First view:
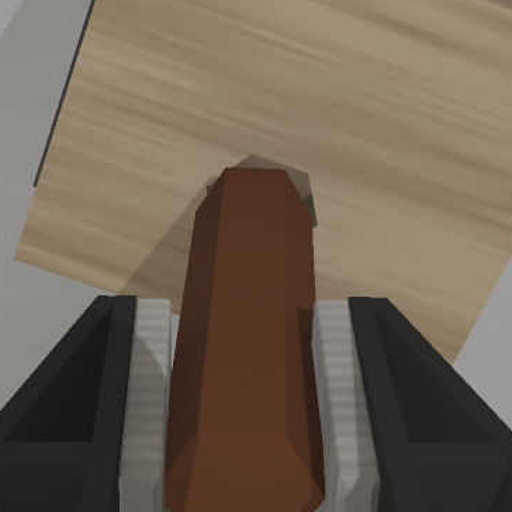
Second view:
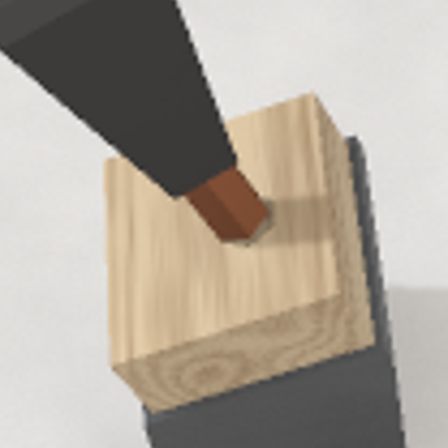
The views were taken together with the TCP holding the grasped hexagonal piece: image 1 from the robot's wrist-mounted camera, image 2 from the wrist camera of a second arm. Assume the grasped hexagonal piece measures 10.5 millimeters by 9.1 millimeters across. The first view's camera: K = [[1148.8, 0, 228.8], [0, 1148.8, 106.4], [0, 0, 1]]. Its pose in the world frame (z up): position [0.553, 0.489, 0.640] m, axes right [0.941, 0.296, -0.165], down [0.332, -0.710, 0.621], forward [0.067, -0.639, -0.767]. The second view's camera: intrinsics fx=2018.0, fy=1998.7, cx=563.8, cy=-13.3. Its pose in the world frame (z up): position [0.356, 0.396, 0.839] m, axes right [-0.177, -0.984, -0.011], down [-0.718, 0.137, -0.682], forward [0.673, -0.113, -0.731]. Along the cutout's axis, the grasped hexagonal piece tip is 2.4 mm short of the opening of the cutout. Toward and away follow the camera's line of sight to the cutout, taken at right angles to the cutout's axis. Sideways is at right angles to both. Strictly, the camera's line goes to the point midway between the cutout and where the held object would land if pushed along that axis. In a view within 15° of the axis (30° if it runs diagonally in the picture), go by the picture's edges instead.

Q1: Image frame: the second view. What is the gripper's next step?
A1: Swing the grasped hexagonal piece's tail end 2° toward the viewer, pivoting on its leading end. Turn it 18° clockwise, as seen from its tail end. Move the grasped hexagonal piece 0.6 mm to the right and 0.6 mm away from the viewer. Then guide it straight in.
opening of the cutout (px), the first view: x=261, y=206
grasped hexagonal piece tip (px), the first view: x=253, y=213
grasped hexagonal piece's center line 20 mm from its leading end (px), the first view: x=247, y=339
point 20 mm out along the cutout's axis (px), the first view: x=247, y=333
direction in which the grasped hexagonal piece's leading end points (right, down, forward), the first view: [0.04, -0.38, 0.92]
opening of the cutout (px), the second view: x=247, y=220
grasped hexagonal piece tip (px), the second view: x=239, y=217
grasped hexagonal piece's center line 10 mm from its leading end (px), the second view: x=213, y=184
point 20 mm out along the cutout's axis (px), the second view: x=199, y=155
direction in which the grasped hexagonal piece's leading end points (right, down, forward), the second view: [0.32, 0.63, 0.71]
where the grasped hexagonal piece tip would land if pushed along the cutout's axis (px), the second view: x=245, y=225
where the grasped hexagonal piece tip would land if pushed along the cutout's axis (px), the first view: x=255, y=200

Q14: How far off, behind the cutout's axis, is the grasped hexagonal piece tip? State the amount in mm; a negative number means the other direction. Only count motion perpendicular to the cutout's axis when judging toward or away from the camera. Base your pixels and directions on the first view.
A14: -0.5

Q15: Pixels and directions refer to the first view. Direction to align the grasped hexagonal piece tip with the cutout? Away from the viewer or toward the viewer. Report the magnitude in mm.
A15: 0.5 mm away
